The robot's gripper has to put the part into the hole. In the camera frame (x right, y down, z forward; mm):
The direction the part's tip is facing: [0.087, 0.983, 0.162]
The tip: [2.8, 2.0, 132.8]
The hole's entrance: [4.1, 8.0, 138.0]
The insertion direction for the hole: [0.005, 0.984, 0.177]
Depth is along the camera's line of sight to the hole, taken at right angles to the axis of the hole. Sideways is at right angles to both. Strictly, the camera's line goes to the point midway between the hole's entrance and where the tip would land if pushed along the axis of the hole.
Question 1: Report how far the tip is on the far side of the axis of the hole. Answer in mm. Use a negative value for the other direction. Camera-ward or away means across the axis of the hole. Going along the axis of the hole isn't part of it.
-4.1
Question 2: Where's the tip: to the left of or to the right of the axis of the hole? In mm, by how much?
Left, 1.1 mm
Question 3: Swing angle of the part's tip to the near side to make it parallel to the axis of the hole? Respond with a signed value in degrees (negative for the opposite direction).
-1
